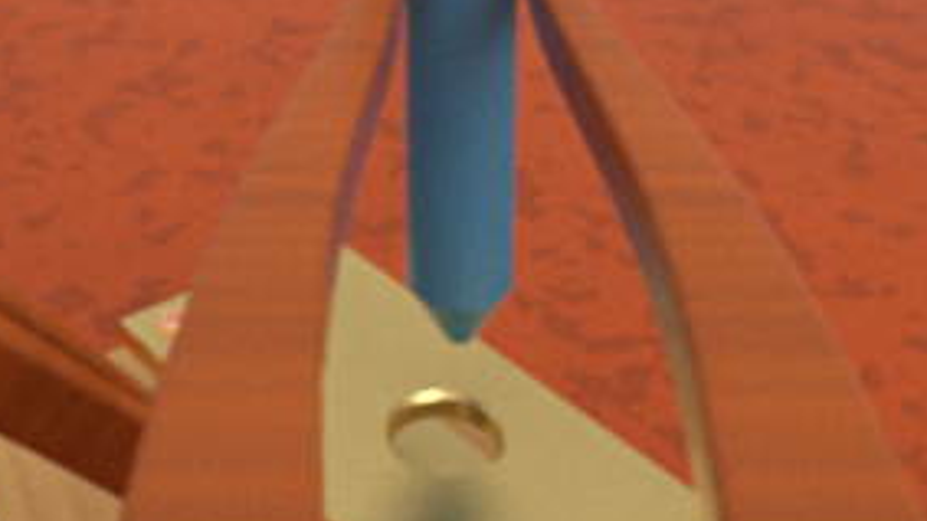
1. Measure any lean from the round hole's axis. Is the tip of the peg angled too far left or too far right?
Too far right
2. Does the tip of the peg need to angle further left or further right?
Further left
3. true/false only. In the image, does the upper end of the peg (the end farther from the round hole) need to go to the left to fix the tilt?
false
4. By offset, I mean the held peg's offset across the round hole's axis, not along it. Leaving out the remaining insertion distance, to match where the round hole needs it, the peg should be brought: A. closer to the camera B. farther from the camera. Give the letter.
A
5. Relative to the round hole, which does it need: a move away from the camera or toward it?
toward
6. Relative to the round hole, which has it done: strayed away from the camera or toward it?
away
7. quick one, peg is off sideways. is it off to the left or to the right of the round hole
to the right
